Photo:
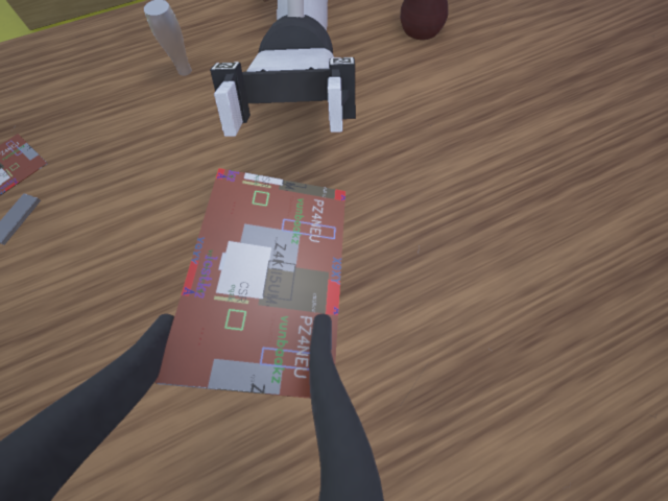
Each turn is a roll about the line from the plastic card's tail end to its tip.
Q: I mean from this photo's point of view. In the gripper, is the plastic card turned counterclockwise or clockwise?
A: Clockwise
